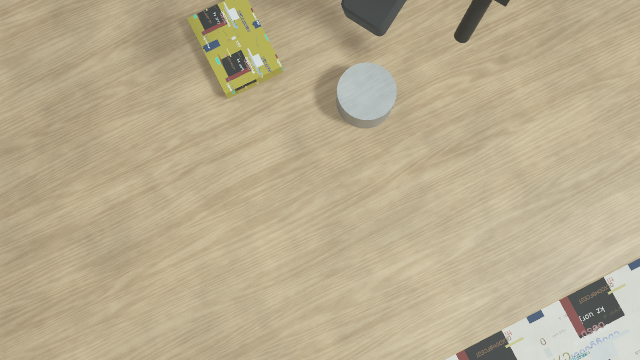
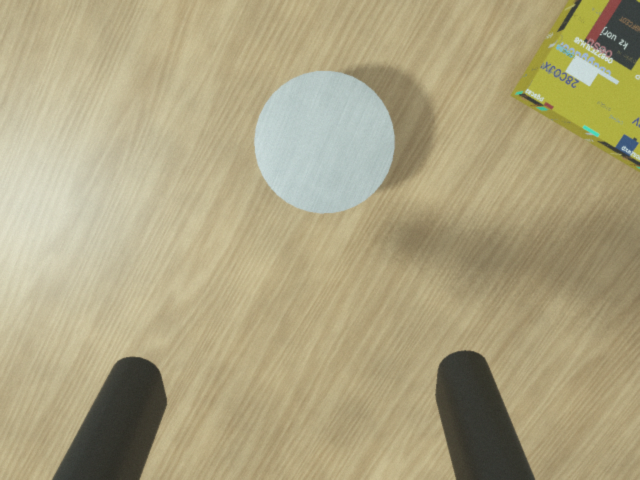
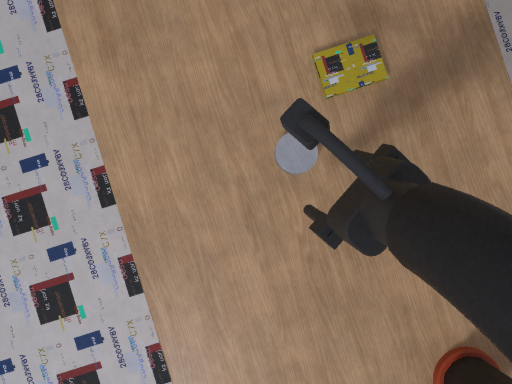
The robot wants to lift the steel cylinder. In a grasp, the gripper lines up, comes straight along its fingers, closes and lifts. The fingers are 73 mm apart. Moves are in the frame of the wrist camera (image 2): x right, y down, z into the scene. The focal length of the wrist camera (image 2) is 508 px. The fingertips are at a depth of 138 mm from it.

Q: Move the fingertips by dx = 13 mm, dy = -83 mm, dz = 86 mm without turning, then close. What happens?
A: It's held firmly, and lifts cleanly.

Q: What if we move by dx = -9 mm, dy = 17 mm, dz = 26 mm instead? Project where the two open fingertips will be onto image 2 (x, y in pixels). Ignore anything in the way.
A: [163, 412] and [389, 408]

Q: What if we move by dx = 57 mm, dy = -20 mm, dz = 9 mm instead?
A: [371, 305] and [627, 300]

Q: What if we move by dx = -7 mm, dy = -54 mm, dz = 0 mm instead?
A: [140, 186] and [409, 179]
